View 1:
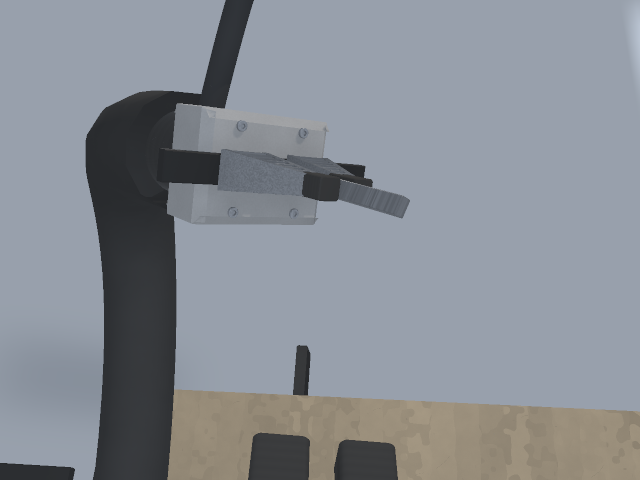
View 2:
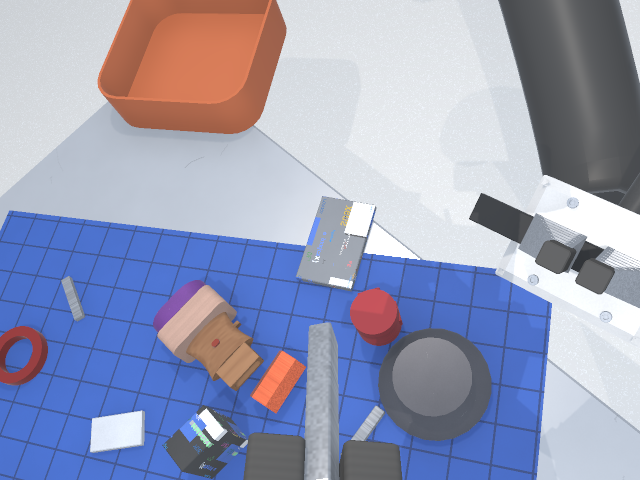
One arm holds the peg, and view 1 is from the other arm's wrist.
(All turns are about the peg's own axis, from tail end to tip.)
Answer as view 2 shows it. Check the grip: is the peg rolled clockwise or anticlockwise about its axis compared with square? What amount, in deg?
Anticlockwise, 20 degrees

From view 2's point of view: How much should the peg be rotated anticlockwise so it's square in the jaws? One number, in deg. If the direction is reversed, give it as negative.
-20
